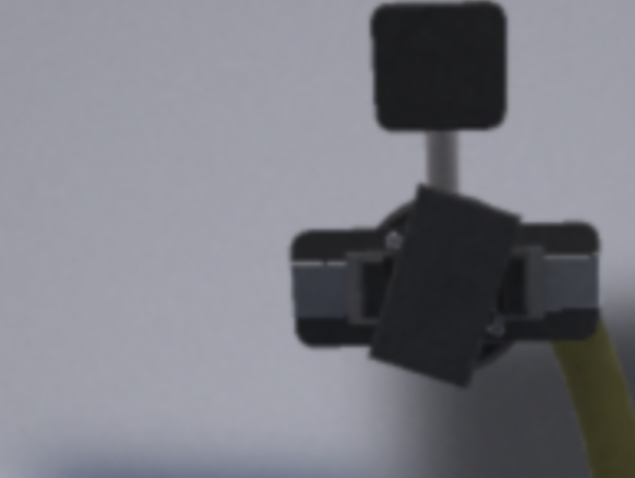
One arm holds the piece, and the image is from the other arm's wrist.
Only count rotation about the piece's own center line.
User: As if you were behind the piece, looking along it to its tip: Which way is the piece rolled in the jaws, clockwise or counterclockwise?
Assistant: Counterclockwise
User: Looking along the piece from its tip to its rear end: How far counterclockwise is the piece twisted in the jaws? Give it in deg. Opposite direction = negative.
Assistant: -19
